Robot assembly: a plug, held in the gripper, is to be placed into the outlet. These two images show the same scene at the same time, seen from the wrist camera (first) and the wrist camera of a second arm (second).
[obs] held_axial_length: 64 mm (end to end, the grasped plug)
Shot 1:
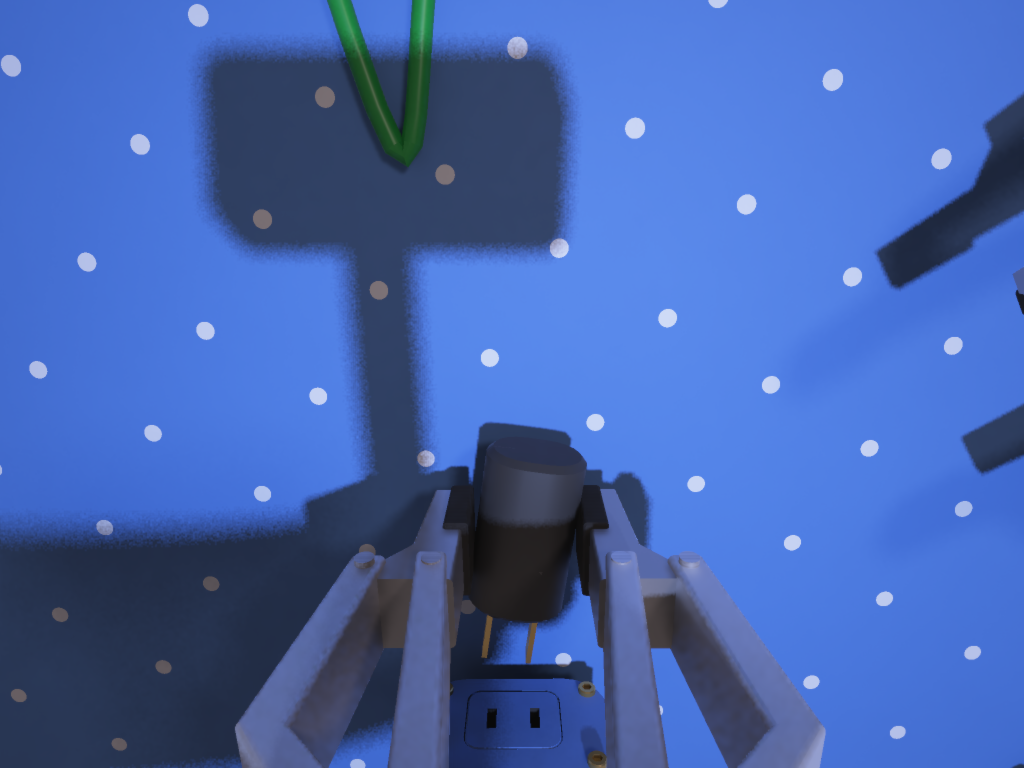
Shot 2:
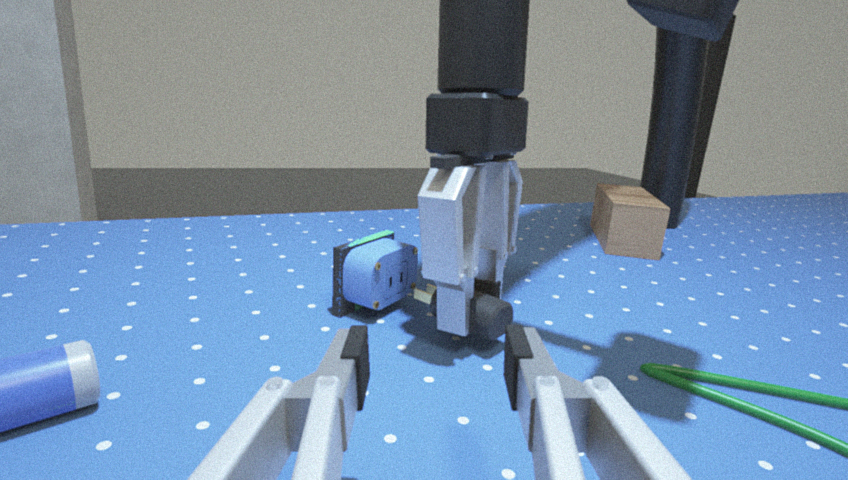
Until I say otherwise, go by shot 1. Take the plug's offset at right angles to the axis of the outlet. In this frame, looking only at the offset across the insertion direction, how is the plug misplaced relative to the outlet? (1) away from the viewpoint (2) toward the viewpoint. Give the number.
1
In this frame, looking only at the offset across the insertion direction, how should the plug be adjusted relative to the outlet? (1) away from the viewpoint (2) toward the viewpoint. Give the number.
2
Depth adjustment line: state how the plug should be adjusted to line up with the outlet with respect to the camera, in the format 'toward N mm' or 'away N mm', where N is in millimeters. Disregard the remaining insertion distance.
toward 3.6 mm
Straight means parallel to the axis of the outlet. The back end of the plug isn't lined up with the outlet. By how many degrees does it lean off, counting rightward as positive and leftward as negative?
+8.4°
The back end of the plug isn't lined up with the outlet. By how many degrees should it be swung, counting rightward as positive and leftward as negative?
-8.4°
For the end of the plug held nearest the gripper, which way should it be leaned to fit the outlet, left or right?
left
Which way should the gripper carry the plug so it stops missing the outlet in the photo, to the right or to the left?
It should carry it to the right.
